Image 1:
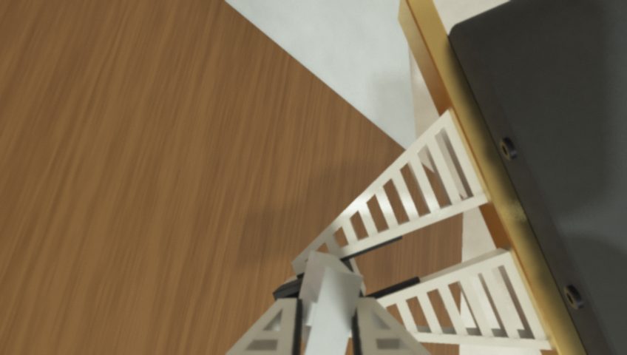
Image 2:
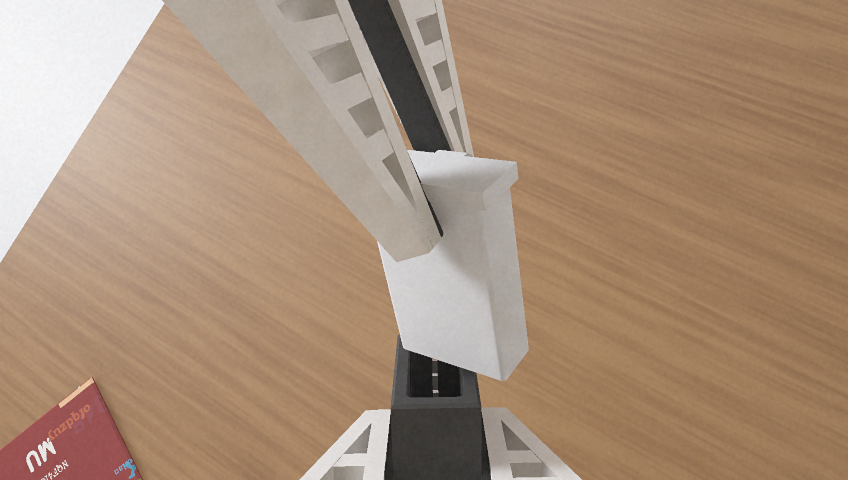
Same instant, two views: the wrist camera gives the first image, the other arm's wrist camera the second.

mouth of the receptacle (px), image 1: (316, 300)
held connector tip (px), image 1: (316, 284)
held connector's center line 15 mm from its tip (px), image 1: (325, 302)
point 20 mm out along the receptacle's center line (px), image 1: (303, 321)
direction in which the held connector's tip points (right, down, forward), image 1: [-0.12, -0.01, 0.99]
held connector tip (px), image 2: (464, 349)
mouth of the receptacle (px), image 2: (434, 364)
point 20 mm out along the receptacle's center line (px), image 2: (431, 220)
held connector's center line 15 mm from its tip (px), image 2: (446, 251)
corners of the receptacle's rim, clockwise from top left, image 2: (409, 338), (459, 337), (465, 396), (405, 397)
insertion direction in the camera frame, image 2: [0.03, 0.95, 0.30]
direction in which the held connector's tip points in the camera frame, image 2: [0.17, 0.85, 0.50]
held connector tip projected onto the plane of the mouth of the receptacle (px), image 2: (464, 371)
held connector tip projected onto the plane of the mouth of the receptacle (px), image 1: (317, 282)
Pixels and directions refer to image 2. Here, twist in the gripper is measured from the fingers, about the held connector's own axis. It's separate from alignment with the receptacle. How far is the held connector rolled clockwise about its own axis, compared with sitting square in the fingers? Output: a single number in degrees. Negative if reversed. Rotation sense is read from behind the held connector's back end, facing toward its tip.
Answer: 15
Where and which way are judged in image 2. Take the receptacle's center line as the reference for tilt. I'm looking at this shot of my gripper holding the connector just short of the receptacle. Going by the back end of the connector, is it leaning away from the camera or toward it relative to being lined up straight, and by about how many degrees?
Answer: Toward the camera, 13°
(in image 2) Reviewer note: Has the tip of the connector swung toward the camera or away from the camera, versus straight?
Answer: The tip has swung 13° away from the camera.
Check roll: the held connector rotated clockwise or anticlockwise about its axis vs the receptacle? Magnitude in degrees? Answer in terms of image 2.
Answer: 54 degrees anticlockwise
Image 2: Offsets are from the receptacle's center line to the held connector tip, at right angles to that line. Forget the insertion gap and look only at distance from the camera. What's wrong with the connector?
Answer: Too close to the camera.
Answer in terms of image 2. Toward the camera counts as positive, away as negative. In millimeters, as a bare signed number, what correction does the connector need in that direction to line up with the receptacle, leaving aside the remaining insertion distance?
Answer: -1.7
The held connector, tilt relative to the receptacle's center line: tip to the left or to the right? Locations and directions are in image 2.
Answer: right
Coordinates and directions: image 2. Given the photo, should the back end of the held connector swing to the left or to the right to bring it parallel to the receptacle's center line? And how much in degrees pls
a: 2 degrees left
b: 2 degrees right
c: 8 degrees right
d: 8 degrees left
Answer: c
